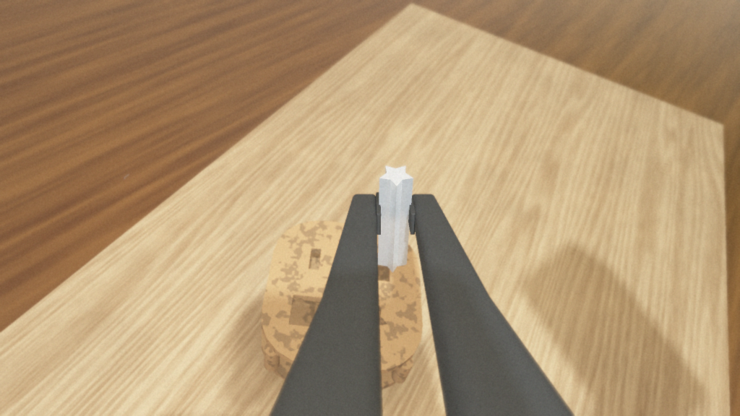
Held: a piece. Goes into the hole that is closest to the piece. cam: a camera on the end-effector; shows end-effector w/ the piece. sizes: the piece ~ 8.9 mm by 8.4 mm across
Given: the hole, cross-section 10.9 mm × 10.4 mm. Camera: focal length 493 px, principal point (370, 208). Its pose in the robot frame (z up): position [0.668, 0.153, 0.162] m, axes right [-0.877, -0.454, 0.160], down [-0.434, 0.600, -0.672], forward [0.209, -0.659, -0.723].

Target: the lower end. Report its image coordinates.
(392, 261)
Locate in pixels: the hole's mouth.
(371, 317)
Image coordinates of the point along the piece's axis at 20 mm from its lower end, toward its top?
(394, 215)
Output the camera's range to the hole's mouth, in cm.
17.0 cm
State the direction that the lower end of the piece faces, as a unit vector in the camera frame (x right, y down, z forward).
[0.00, 0.73, 0.68]
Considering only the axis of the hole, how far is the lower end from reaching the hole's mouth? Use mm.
23.6 mm
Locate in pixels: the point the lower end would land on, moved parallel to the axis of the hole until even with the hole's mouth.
(378, 301)
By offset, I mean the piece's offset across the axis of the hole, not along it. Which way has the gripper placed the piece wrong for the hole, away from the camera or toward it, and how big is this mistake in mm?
Away from the camera, 7.1 mm.
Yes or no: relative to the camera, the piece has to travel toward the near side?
Yes
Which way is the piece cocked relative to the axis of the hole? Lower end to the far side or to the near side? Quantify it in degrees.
1° to the near side
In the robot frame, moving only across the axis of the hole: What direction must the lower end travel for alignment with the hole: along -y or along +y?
+y
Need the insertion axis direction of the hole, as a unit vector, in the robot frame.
[0.00, 0.00, -1.00]
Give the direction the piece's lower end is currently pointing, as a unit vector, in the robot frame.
[-0.17, -0.01, -0.98]
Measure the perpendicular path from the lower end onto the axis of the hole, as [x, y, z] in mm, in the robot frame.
[-0.7, 7.1, 0.0]
